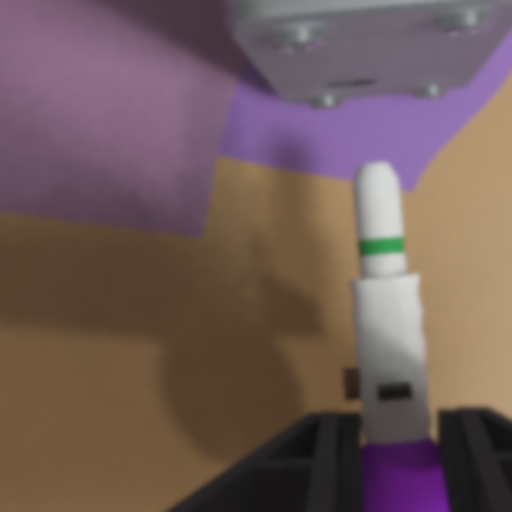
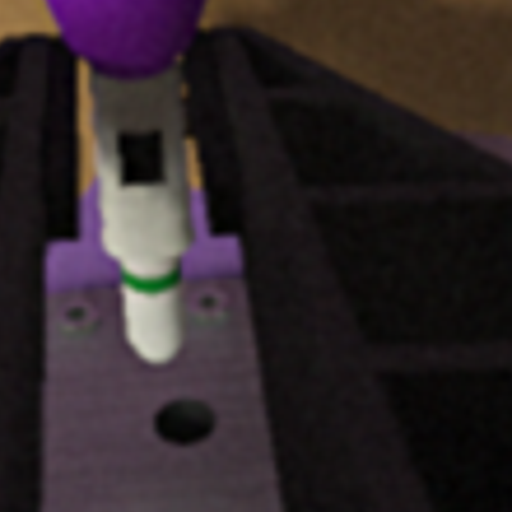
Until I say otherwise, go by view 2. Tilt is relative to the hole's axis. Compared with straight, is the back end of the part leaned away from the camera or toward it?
Toward the camera

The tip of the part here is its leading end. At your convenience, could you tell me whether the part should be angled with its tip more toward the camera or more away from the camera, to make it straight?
Toward

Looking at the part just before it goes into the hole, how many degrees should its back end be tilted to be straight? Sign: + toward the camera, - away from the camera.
-2°

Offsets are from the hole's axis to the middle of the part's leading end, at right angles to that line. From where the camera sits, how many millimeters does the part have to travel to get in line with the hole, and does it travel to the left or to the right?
1.7 mm, to the right

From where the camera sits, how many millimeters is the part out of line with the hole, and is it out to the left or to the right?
1.7 mm, to the left
